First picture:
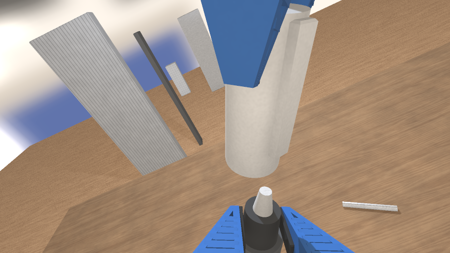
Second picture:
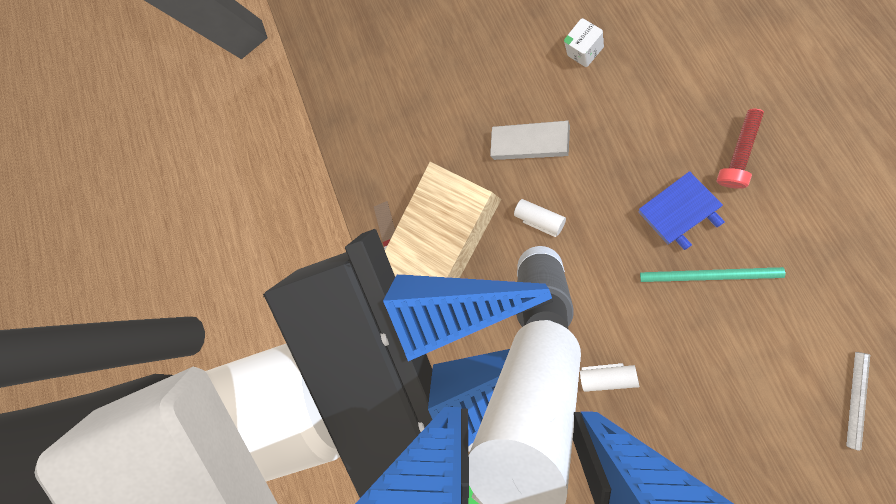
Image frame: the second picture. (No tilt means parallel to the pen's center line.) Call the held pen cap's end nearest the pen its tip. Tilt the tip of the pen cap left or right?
Left
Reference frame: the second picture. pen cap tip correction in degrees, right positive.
-10
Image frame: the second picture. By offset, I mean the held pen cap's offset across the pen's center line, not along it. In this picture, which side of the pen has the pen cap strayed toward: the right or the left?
It has strayed toward the left.
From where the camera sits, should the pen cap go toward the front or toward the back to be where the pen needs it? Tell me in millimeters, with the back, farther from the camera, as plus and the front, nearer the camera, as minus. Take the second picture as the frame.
+6.5 mm
